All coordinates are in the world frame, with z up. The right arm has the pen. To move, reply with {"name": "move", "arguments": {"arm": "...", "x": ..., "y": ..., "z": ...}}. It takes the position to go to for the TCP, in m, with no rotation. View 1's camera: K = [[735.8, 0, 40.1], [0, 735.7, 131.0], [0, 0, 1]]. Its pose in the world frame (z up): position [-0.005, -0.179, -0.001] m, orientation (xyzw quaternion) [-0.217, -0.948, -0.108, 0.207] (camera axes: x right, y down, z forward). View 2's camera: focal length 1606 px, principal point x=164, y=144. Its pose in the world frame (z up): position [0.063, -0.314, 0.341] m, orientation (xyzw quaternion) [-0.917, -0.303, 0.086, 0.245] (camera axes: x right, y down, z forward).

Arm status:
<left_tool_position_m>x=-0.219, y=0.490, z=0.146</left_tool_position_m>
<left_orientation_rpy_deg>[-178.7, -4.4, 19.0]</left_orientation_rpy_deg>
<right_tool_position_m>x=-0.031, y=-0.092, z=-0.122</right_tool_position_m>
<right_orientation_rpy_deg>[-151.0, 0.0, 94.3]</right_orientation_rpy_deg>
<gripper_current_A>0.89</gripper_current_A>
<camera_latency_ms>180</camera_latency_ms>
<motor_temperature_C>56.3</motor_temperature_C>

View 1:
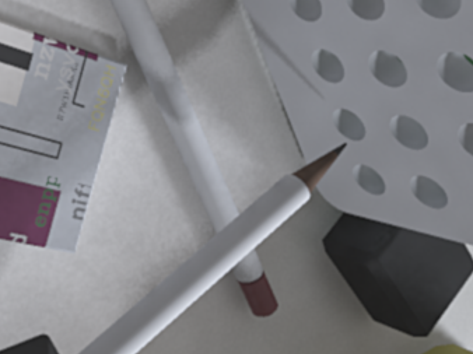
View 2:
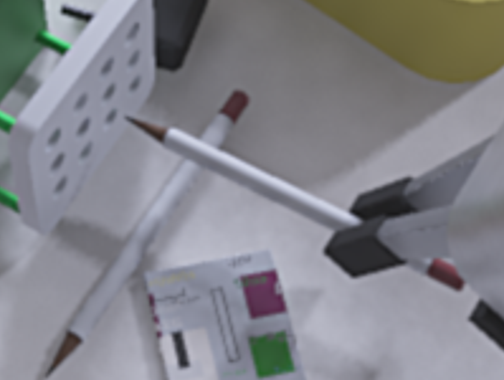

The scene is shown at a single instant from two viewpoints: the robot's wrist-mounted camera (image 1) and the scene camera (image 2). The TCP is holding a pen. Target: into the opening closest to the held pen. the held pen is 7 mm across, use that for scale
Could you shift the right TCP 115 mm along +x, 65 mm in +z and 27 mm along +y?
{"name": "move", "arguments": {"arm": "right", "x": 0.084, "y": -0.065, "z": -0.057}}
